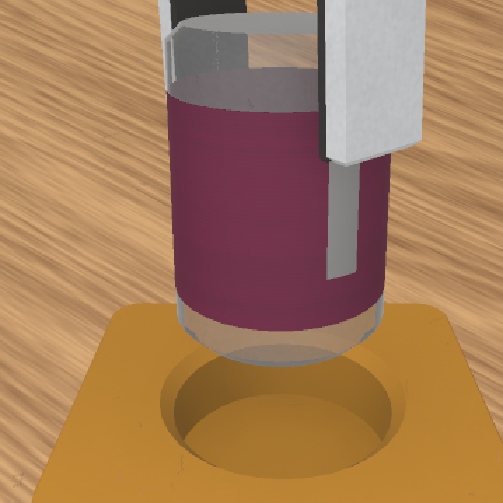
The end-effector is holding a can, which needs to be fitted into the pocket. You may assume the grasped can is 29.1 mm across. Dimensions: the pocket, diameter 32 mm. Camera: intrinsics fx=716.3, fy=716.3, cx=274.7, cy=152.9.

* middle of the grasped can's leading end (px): (279, 316)
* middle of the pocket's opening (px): (282, 391)
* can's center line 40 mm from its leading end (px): (280, 35)
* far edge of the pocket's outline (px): (282, 334)
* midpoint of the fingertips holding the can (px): (279, 124)
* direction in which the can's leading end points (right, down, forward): [0.00, 0.96, 0.29]
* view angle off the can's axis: 60.5 deg
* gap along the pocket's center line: 12.0 mm
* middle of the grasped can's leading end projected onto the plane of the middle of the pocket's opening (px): (279, 389)
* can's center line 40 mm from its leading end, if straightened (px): (279, 35)

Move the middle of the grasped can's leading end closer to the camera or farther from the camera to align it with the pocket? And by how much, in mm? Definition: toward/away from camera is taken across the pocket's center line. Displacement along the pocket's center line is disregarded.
closer, 0.5 mm

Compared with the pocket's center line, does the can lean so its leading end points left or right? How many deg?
0.0 deg

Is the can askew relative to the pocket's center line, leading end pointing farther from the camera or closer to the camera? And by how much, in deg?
0.0 deg
